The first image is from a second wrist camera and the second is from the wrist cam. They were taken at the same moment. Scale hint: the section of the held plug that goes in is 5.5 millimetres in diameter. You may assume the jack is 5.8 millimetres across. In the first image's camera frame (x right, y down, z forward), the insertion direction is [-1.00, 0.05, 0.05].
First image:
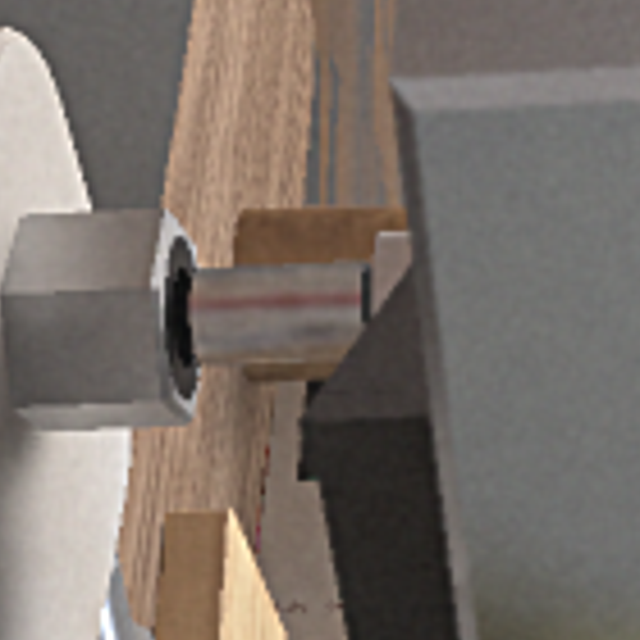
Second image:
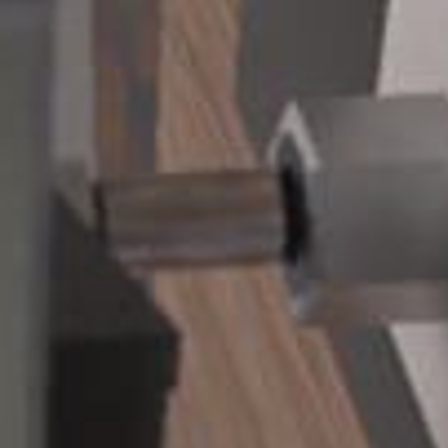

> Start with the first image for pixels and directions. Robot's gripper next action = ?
It's lined up and straight, so push it straight in.
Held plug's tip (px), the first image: (186, 317)
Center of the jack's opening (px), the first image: (183, 318)
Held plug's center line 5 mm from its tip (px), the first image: (275, 313)
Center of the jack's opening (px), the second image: (290, 215)
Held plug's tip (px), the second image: (287, 215)
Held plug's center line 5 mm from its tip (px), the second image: (195, 220)
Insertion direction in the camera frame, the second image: [1.00, -0.05, -0.05]
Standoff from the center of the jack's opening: 0.2 mm
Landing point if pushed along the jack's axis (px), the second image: (290, 215)
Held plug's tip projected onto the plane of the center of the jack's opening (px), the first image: (183, 317)
